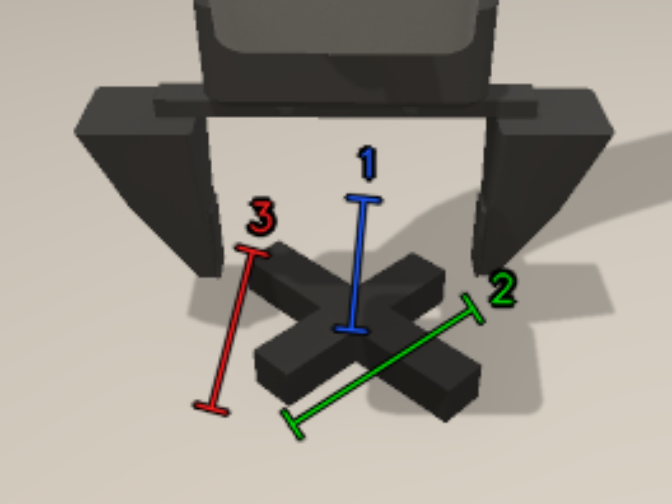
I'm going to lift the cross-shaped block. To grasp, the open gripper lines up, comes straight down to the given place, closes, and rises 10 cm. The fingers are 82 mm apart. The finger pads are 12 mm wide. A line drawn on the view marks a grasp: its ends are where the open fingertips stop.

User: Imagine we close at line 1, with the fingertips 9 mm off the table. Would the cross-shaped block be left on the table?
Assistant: Yes.
